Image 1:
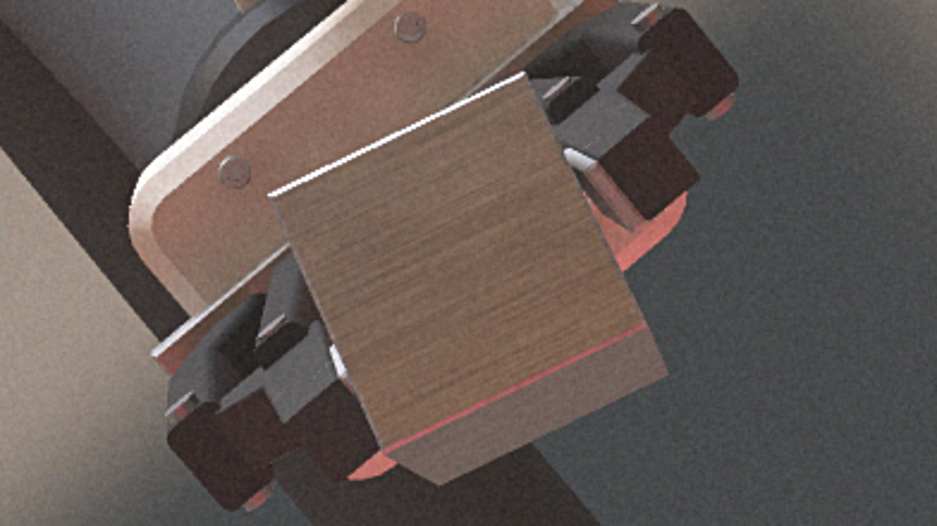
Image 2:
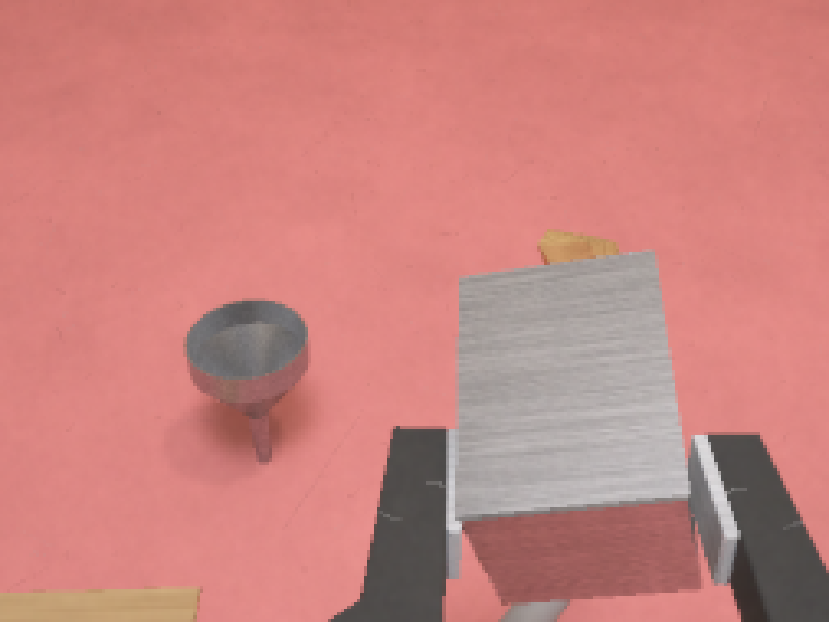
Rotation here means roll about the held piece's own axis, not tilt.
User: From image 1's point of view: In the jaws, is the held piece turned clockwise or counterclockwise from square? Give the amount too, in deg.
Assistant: Clockwise, 15°
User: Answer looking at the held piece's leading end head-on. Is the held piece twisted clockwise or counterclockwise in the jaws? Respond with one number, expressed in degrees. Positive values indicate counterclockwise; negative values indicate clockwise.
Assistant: -15
